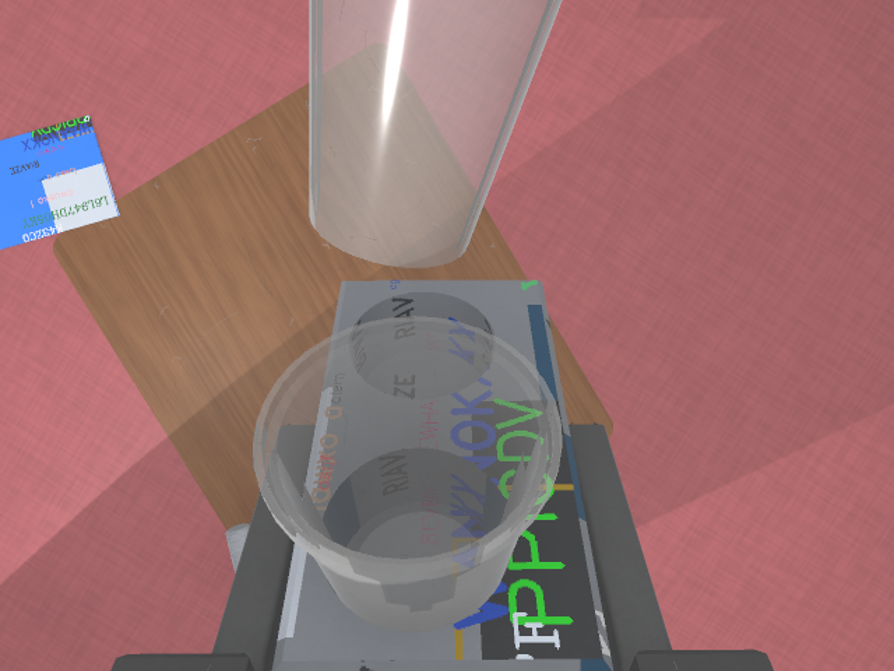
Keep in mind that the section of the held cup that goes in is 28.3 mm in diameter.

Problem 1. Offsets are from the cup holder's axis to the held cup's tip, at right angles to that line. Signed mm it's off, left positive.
4.8 mm
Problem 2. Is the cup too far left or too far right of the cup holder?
left
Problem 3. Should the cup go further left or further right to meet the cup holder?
right
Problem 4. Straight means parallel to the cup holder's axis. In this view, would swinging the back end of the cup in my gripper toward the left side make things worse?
No
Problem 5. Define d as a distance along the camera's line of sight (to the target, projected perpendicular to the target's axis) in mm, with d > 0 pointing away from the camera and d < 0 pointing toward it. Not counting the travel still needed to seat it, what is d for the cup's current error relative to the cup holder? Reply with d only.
-0.9
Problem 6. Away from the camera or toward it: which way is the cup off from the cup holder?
toward
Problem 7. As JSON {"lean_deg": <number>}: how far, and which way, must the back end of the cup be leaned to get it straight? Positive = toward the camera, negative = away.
{"lean_deg": 8}
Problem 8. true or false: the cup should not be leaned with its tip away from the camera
false
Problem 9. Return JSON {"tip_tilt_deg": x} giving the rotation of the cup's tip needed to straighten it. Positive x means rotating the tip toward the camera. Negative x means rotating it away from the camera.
{"tip_tilt_deg": -8}
